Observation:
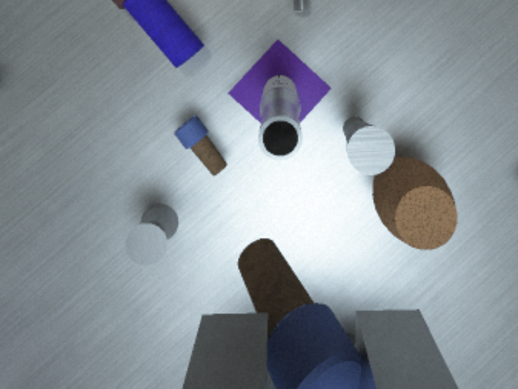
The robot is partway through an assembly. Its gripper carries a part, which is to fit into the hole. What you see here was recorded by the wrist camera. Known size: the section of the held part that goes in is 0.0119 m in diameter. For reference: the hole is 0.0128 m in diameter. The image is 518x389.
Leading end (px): (257, 256)
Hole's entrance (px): (280, 138)
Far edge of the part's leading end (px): (254, 274)
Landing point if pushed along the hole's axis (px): (263, 191)

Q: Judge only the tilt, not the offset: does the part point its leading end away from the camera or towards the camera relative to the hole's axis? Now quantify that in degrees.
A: Towards, 17°

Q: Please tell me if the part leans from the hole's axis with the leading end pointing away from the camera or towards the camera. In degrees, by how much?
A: Towards, 17°

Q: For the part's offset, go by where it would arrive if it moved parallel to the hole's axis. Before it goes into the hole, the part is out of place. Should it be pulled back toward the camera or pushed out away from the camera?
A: Pulled back

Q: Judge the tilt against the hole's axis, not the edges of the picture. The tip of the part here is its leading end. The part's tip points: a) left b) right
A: a
